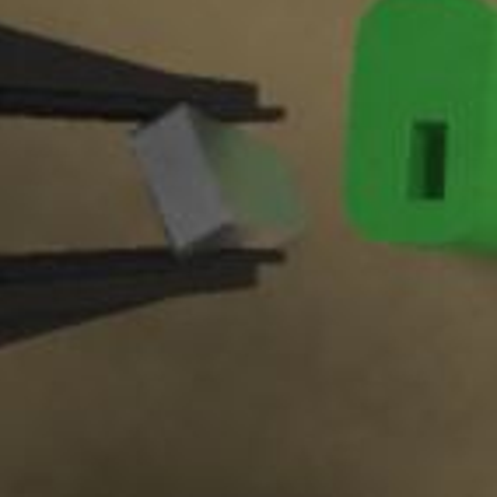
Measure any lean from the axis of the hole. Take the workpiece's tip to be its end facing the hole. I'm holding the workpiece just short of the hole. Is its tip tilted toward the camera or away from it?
Away from the camera.
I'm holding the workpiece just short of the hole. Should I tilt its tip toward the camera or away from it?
Toward the camera.
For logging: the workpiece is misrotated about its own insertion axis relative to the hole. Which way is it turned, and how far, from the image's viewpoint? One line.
counterclockwise 28 degrees
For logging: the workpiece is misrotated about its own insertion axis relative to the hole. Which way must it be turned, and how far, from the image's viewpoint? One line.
clockwise 28 degrees
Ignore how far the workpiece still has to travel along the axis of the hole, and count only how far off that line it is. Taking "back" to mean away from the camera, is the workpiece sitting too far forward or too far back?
too far back
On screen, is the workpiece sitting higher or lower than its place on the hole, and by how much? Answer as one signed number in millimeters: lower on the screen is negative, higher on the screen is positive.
-11.7 mm
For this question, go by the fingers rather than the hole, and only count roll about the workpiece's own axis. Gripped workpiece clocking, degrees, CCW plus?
+26°
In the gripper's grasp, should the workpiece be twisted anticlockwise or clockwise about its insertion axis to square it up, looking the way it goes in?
Clockwise
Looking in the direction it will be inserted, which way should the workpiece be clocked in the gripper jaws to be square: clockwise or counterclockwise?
Clockwise
